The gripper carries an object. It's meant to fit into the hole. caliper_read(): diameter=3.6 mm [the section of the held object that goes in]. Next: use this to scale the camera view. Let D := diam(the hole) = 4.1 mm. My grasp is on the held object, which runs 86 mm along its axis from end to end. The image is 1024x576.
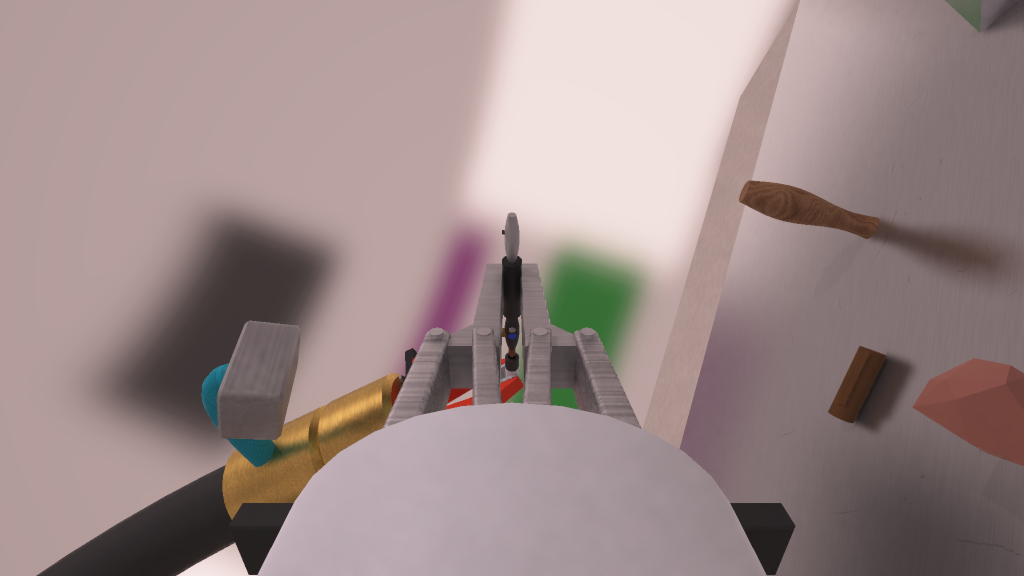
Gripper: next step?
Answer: It's lined up and straight, so guide it straight in.
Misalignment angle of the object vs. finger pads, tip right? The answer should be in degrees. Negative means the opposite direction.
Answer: 0
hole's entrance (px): (511, 356)
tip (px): (511, 356)
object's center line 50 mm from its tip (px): (511, 284)
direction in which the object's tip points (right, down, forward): [0.00, 0.75, 0.66]
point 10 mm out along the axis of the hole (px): (511, 343)
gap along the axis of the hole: 0.1 mm
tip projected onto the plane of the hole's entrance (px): (511, 356)
